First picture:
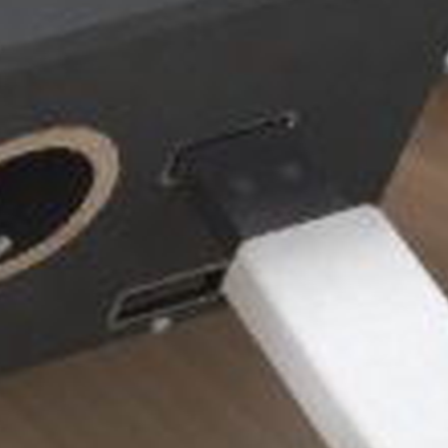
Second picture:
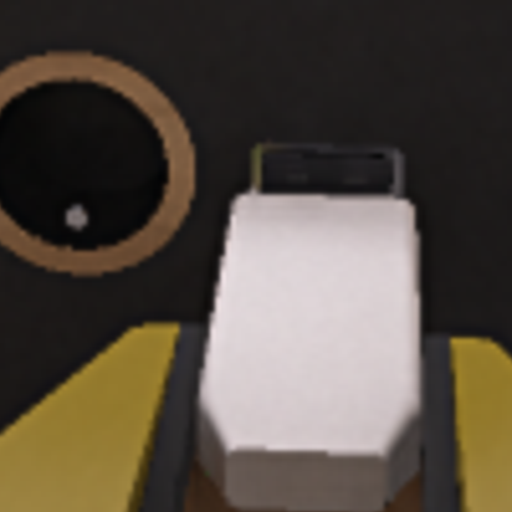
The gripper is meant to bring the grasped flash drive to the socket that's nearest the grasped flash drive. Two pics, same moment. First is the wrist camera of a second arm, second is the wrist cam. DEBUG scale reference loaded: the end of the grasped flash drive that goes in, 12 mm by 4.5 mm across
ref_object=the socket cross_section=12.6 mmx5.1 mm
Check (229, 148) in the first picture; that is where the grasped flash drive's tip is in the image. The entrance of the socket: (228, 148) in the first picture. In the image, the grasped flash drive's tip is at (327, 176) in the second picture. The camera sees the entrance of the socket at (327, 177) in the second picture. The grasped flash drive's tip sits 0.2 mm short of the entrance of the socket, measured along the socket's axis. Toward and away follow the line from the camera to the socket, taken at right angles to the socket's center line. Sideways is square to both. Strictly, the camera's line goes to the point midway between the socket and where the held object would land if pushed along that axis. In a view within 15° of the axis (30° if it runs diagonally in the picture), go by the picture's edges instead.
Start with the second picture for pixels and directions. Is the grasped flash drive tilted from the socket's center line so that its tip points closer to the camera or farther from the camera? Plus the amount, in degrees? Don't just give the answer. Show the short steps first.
If it were straight, the grasped flash drive would be seen about 24° from end-on
It's seen about 24° from end-on
Its back end leans 24 - 24 = 0°
=> 0°
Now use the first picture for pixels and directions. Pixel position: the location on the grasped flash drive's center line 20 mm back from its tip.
(345, 311)
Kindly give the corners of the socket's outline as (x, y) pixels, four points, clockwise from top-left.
(178, 147), (289, 116), (276, 149), (166, 180)
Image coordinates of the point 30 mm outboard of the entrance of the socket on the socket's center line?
(404, 399)
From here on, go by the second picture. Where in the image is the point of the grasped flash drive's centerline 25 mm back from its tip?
(318, 299)
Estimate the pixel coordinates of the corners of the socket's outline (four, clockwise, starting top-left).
(261, 149), (394, 155), (392, 203), (260, 198)
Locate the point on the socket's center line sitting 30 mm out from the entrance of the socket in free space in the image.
(314, 328)
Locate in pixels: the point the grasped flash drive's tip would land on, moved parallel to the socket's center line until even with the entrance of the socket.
(327, 175)
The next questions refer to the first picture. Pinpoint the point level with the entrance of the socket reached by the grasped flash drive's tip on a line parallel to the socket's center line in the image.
(228, 147)
